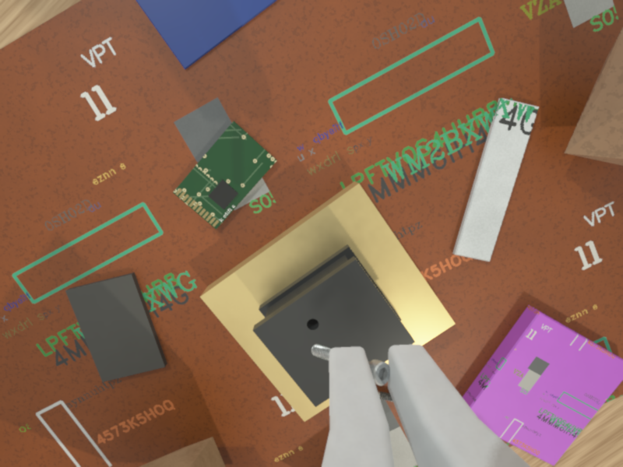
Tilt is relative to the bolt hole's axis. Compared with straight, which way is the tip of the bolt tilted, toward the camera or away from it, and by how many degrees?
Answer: Away from the camera, 14°
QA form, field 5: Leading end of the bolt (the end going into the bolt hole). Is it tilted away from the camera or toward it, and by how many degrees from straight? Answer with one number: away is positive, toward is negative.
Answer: 14°
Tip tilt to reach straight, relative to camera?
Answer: 14° toward the camera.
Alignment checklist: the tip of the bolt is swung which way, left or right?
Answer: left
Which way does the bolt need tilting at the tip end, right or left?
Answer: Right
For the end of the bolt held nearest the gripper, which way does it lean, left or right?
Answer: right
